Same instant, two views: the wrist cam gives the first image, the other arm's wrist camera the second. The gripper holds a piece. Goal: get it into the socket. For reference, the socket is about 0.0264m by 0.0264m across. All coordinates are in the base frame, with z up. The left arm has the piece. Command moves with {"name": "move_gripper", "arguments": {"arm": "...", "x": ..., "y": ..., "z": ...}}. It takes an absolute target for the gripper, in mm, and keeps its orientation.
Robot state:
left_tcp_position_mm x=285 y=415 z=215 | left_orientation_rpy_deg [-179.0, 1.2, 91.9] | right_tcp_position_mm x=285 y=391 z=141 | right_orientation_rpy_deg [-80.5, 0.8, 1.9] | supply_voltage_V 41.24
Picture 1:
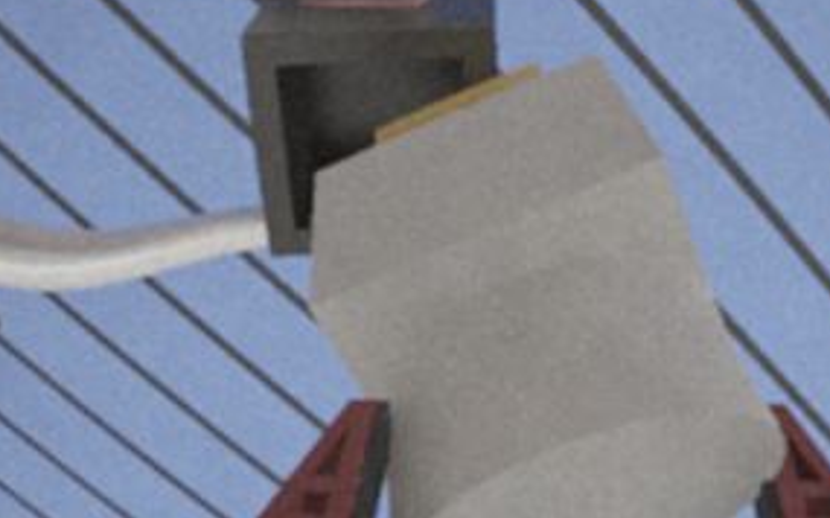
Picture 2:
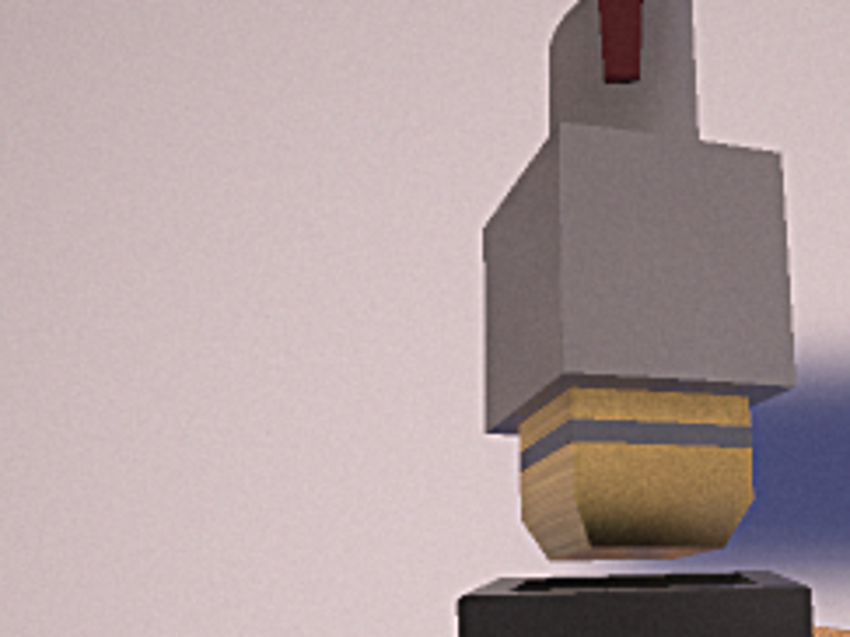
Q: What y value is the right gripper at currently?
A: 391 mm
